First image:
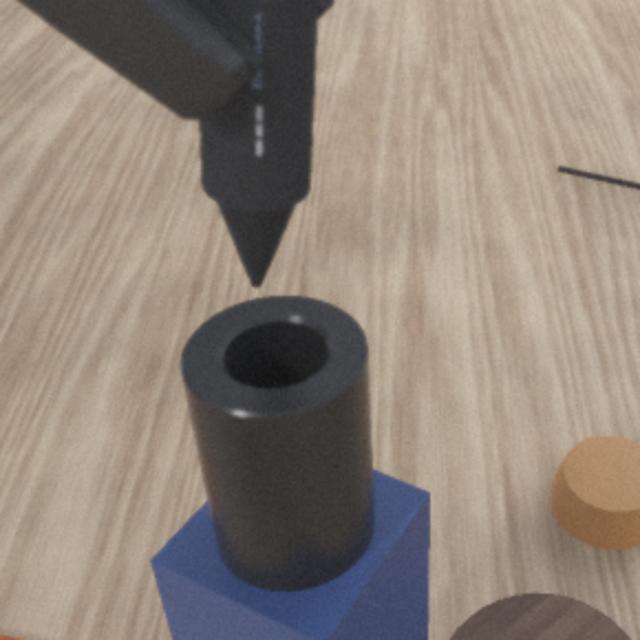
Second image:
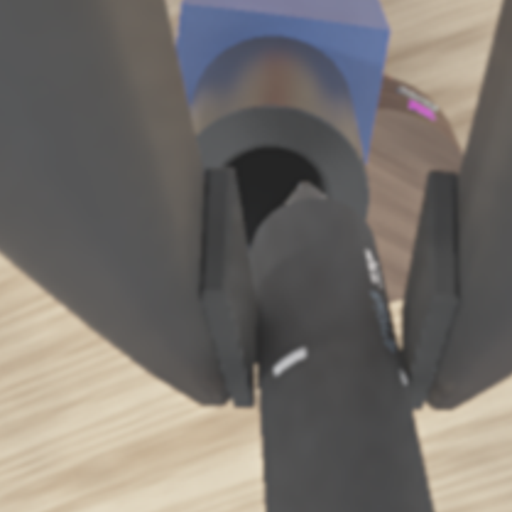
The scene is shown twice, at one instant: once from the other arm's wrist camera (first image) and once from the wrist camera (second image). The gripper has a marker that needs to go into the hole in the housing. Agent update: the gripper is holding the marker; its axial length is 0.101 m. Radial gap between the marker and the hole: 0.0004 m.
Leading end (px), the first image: (256, 285)
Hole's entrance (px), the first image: (275, 350)
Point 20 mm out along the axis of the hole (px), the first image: (263, 244)
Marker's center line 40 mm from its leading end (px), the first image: (257, 42)
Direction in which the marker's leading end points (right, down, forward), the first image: [-0.17, 0.79, 0.59]
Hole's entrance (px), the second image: (270, 200)
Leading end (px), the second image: (304, 186)
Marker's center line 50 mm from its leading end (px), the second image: (335, 408)
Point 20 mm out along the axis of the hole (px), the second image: (269, 257)
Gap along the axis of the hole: 7.9 mm
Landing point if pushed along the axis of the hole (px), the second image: (303, 167)
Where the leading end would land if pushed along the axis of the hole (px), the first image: (261, 324)
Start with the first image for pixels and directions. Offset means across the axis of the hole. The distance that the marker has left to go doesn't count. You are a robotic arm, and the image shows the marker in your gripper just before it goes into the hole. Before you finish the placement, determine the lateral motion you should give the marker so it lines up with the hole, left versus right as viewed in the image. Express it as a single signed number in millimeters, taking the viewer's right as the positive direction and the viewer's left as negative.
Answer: +1.6 mm
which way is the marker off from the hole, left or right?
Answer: left
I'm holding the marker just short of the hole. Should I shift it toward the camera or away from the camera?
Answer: I should shift it toward the camera.
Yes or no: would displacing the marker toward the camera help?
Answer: Yes
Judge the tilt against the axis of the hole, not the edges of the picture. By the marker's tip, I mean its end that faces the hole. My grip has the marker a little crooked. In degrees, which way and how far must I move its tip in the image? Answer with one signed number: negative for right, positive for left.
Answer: -6°
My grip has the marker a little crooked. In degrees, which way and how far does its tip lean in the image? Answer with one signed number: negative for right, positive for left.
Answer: 6°
